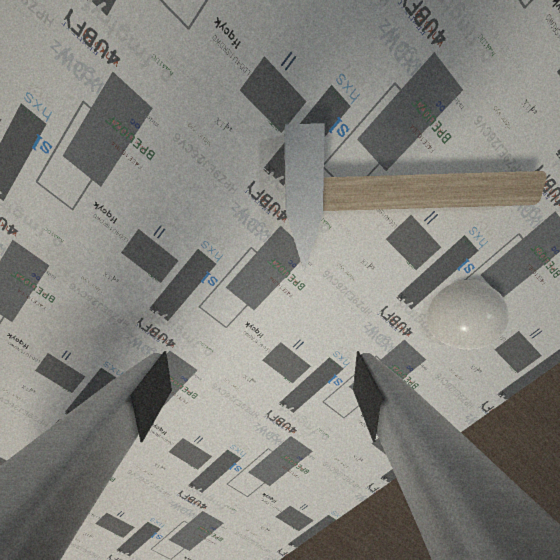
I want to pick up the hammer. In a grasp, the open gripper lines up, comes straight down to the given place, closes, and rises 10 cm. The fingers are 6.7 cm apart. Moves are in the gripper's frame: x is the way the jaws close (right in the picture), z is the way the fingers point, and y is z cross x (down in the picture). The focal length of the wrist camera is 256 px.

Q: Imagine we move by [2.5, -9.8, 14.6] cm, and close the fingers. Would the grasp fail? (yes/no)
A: no

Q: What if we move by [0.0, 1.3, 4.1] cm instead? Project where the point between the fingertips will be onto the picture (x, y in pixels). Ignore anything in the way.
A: [267, 341]

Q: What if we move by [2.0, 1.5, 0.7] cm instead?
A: [314, 392]

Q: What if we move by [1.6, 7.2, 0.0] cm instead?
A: [300, 507]

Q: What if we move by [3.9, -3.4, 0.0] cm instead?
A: [381, 281]

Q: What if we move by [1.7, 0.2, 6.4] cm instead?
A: [296, 306]

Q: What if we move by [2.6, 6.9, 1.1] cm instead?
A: [319, 477]

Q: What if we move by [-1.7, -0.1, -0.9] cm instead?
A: [208, 385]

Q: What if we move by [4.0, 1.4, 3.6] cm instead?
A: [345, 349]
